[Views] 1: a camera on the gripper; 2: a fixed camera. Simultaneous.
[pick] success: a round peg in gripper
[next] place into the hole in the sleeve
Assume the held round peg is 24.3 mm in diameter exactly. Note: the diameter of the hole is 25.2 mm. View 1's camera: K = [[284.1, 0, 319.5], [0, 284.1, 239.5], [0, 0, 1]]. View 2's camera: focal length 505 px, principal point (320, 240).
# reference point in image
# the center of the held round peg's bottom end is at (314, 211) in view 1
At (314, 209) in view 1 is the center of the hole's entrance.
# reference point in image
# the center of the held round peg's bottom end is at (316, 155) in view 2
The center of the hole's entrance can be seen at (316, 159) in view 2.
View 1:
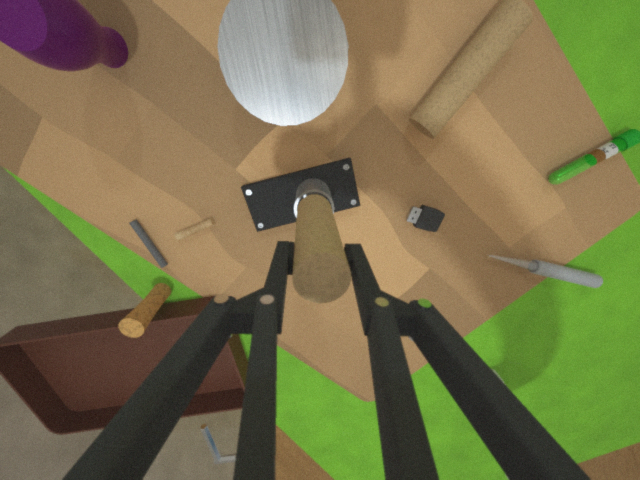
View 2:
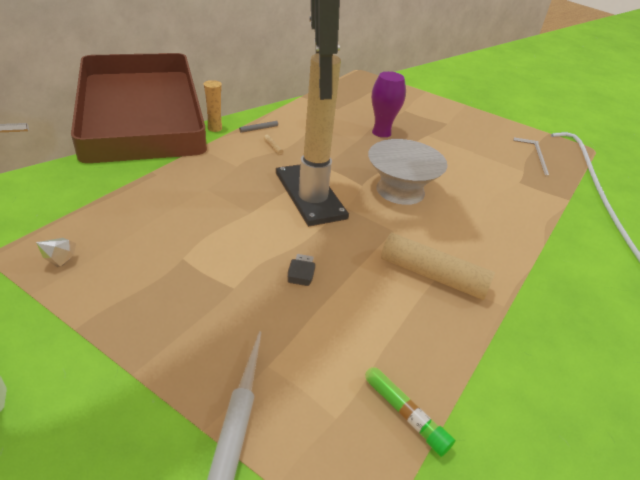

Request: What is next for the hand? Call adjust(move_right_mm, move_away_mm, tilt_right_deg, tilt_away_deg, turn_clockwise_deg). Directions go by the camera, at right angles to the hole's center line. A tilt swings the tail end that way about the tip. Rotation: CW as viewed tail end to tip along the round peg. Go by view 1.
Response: adjust(0.1, -0.1, -1, 0, 0)
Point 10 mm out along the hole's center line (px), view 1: (314, 213)
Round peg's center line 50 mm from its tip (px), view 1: (317, 240)
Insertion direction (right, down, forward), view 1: [-0.04, -0.40, 0.91]
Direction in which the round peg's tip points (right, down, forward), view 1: [-0.05, -0.40, 0.91]
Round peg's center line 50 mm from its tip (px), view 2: (321, 104)
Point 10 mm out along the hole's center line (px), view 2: (317, 150)
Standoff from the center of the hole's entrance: 4.2 mm
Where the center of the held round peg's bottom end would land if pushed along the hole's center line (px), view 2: (316, 159)
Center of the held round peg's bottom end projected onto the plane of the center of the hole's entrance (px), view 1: (314, 209)
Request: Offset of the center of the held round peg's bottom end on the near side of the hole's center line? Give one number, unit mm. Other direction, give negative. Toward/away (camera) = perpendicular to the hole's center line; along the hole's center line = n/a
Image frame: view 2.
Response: 0.0
